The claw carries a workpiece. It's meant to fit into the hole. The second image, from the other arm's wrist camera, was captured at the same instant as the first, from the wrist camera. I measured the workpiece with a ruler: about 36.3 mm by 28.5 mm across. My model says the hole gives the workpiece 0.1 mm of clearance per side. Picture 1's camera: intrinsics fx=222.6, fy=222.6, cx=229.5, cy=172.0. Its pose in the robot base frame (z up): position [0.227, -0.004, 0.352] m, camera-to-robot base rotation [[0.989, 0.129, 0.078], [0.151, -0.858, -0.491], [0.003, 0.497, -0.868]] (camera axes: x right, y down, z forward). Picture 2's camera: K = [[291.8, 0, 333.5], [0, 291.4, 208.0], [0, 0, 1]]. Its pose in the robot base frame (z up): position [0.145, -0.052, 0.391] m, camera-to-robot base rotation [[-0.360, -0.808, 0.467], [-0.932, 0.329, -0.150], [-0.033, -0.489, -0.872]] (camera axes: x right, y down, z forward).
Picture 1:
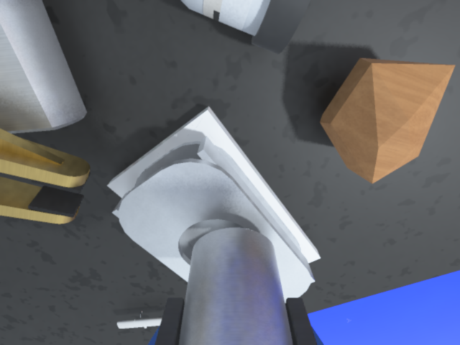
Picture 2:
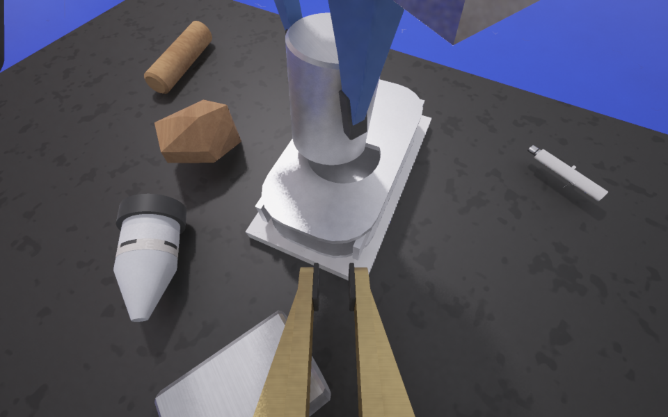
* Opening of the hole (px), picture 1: (216, 248)
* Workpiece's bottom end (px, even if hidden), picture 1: (233, 252)
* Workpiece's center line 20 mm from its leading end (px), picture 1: (234, 299)
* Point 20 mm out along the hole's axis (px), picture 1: (214, 288)
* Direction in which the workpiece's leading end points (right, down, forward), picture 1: [-0.01, -0.59, 0.80]
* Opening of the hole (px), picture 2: (343, 152)
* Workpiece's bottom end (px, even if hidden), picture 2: (329, 138)
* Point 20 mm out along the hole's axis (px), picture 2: (343, 122)
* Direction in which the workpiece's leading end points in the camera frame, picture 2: [-0.07, 0.54, 0.84]
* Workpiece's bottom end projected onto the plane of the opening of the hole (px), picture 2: (330, 145)
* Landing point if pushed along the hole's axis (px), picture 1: (233, 243)

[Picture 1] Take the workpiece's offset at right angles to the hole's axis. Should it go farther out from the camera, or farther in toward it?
Farther out from the camera, 3.4 mm.

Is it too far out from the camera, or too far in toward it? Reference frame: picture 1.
Too far in toward the camera, 3.4 mm.

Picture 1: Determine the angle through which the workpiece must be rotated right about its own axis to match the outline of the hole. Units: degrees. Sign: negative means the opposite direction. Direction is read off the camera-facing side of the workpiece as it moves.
-36

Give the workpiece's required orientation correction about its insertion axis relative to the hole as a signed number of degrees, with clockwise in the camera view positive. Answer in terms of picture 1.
-36°

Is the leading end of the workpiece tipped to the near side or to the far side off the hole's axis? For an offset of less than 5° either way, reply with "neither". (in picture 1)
Near side

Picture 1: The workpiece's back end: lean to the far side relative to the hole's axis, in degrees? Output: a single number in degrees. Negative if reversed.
7
